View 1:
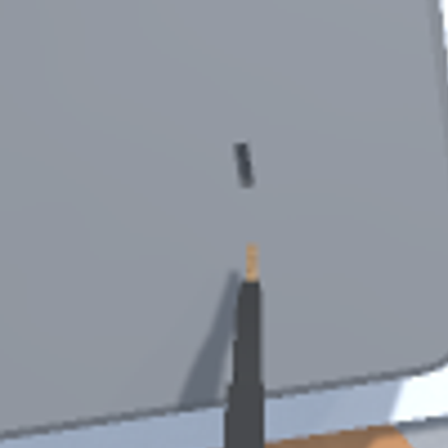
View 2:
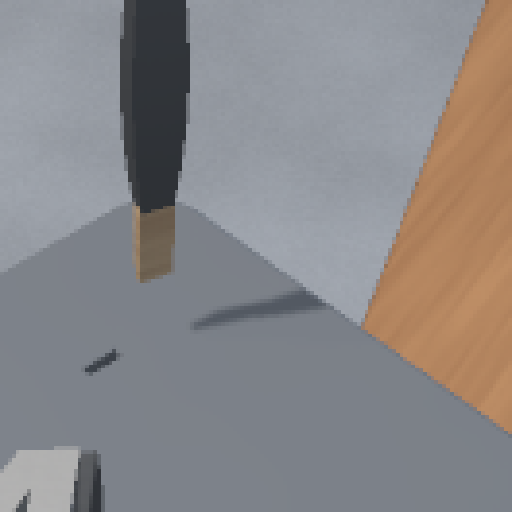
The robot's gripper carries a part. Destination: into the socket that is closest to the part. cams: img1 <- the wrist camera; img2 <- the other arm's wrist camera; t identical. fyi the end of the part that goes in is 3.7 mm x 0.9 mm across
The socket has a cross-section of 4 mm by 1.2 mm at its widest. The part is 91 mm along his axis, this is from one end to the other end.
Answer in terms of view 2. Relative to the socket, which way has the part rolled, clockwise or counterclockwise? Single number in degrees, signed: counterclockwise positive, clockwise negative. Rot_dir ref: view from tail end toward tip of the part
-9

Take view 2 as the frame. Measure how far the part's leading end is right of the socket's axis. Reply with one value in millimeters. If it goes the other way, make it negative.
6.1

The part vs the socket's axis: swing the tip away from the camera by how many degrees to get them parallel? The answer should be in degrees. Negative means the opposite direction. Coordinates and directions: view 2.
1

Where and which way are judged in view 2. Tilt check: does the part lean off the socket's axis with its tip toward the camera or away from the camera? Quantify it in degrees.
1° toward

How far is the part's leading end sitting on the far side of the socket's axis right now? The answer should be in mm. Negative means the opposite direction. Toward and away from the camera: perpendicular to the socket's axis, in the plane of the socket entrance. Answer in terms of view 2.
3.4

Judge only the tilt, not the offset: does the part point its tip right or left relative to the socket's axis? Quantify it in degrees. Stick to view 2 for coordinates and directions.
6° left

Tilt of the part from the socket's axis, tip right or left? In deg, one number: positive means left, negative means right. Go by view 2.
6
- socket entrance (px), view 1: (243,166)
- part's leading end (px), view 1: (252,262)
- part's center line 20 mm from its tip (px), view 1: (249,351)
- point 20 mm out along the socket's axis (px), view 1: (245,220)
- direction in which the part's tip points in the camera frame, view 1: [0.02, -0.46, 0.89]
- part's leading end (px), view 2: (154,275)
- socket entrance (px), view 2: (103,361)
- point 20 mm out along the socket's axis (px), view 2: (76,202)
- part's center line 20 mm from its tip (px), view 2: (154,102)
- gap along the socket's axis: 7.2 mm
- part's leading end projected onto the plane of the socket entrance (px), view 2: (161,329)
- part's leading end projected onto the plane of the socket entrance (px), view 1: (251,242)
